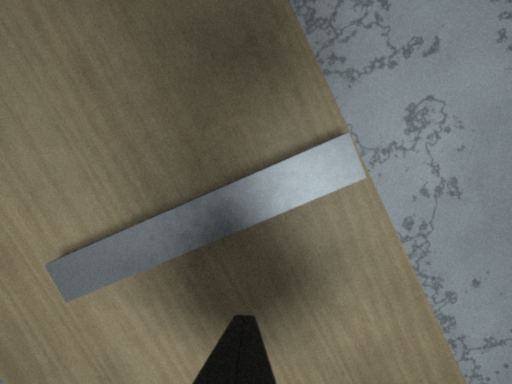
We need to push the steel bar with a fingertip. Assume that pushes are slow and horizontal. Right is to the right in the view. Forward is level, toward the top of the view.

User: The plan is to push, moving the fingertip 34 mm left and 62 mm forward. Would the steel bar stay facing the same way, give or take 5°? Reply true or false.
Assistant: false

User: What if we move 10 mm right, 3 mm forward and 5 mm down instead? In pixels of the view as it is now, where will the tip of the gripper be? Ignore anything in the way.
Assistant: [263, 309]

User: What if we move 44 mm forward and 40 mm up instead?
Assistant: [236, 274]
